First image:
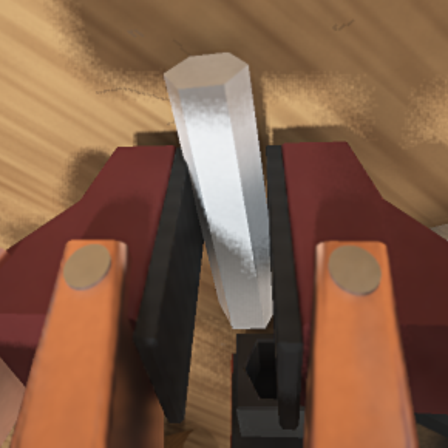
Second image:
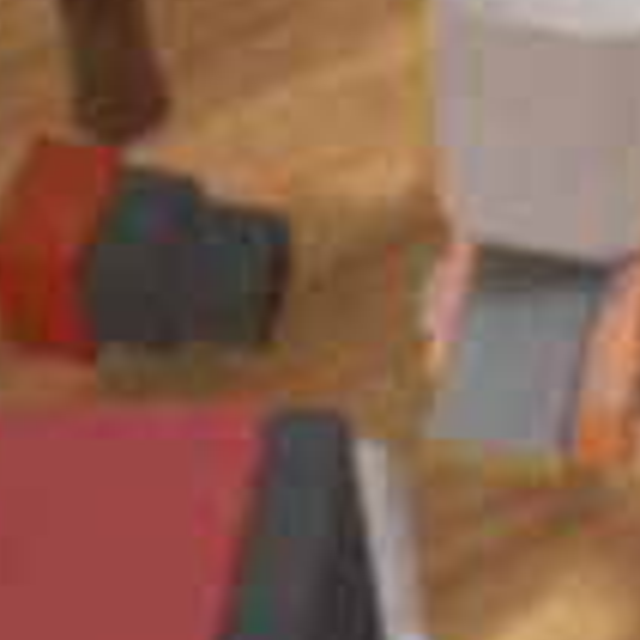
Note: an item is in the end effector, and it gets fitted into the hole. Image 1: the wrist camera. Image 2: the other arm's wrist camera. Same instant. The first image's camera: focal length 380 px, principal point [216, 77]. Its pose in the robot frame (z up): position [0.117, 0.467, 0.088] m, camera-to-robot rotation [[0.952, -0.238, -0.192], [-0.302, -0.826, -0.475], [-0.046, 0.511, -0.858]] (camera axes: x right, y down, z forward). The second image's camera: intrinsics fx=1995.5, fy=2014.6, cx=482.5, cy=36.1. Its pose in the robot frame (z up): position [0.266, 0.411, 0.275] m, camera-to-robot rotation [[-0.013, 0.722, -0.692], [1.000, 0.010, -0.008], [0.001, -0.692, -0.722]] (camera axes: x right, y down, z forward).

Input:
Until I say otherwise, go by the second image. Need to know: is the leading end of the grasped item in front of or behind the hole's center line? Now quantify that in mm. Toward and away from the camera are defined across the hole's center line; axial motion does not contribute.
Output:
behind, 3.4 mm
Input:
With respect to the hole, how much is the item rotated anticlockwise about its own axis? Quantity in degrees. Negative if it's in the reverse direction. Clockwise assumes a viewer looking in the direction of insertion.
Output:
-1
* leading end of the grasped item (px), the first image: [249, 301]
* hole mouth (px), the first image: [272, 368]
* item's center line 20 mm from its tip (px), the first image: [233, 218]
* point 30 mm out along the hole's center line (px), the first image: [267, 278]
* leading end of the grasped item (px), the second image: [428, 296]
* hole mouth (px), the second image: [278, 282]
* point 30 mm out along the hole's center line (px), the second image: [490, 320]
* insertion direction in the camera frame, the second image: [-0.98, -0.15, 0.15]
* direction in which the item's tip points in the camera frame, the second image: [-0.98, -0.17, 0.05]
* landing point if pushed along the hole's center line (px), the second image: [286, 270]
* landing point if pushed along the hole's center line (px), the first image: [255, 358]
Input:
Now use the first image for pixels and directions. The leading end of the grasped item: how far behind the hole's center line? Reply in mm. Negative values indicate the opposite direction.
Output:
1.9
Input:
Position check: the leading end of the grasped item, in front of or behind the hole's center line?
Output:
behind
